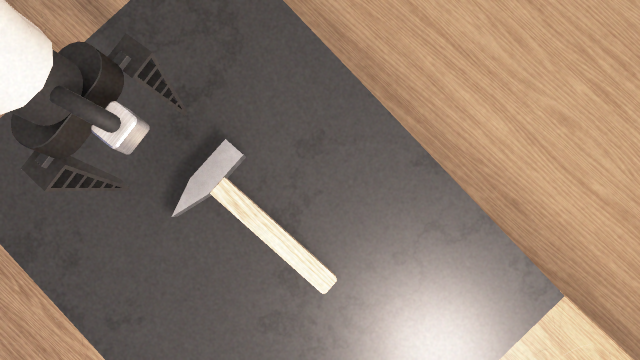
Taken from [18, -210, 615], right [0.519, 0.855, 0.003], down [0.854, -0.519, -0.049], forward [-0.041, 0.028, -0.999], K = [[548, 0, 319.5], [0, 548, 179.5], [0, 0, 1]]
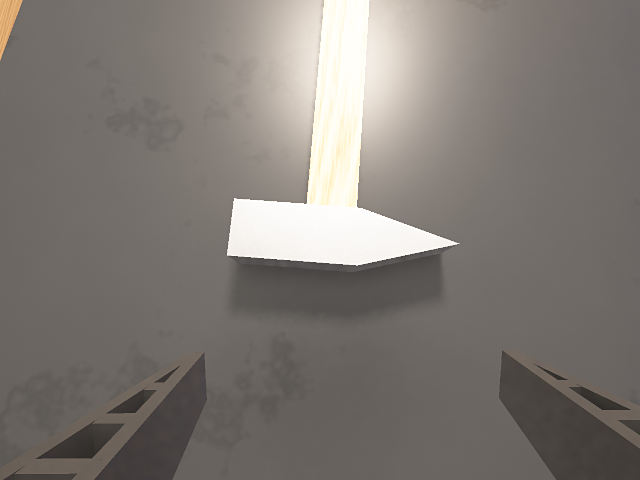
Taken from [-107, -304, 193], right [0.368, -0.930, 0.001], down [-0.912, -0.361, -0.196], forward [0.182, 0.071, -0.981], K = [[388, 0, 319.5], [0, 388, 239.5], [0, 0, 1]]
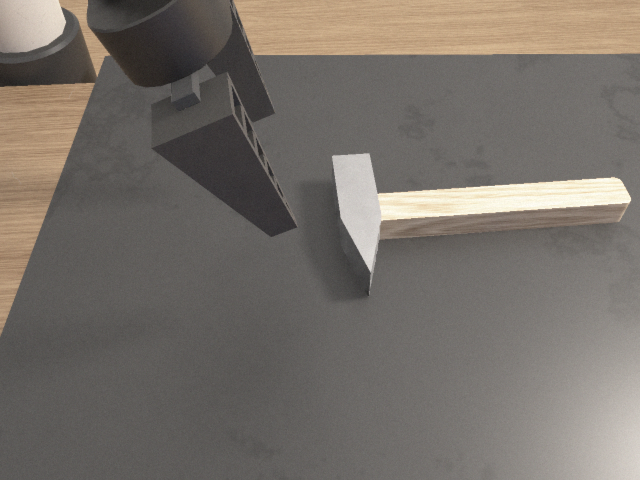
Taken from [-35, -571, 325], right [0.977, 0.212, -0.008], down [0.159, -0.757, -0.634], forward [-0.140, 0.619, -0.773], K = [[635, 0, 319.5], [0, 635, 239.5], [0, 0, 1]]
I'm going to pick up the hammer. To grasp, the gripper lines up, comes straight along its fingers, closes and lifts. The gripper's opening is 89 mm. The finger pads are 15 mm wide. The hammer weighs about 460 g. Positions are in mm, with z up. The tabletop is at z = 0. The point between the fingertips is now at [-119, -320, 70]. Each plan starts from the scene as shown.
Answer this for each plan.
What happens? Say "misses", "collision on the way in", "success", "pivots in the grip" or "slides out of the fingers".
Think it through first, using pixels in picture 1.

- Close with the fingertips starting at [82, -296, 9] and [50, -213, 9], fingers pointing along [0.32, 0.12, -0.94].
Open fingertips: [281, 297] and [331, 233]
Their height above the table: 9 mm
Way in: clear.
The fingers overlap it by 14 mm from their tips.
Width at the pads: 24 mm
Once gripped, the pads press on it head-on.
Weight: about 460 g
Center of mass: [217, 181]
That's more twist than the pads can resist.
Answer: pivots in the grip

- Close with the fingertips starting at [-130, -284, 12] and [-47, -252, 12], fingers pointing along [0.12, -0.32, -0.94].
Open fingertips: [190, 127] and [254, 176]
Their height above the table: 12 mm
Way in: clear.
The fingers overlap it by 17 mm from their tips.
Width at the pads: 26 mm
Once gripped, the pads press on it head-on.
Weight: about 460 g
Center of mass: [217, 181]
The pads can hold that.
Answer: success
